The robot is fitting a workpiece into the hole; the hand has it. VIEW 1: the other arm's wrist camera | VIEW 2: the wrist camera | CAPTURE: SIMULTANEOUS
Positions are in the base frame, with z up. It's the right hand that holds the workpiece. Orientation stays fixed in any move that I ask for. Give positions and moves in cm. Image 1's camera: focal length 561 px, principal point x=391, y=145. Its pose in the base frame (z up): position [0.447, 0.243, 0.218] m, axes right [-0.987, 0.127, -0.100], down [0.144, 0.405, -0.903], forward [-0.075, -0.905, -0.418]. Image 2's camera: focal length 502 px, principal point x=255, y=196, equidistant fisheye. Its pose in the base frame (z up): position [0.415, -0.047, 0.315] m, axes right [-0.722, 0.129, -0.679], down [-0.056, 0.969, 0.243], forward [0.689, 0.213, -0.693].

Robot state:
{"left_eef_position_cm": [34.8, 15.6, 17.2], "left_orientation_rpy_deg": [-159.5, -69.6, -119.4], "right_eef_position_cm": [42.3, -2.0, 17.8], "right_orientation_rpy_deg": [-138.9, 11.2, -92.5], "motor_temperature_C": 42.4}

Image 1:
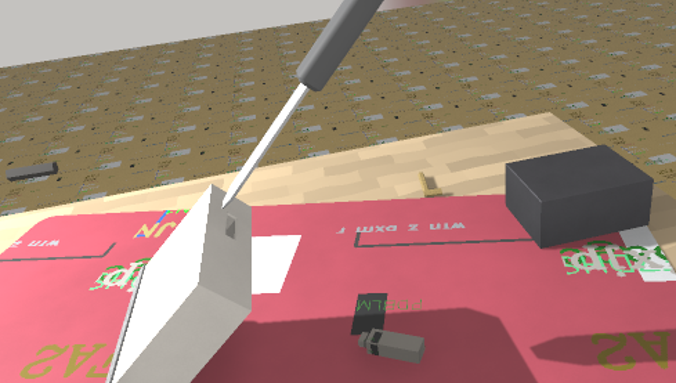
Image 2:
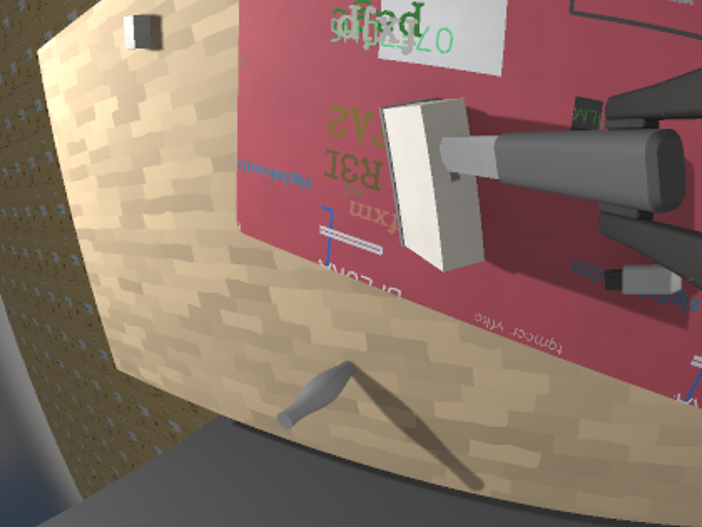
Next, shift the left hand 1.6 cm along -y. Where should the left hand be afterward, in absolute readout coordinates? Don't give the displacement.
[34.8, 14.0, 17.2]

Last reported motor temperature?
42.4 C
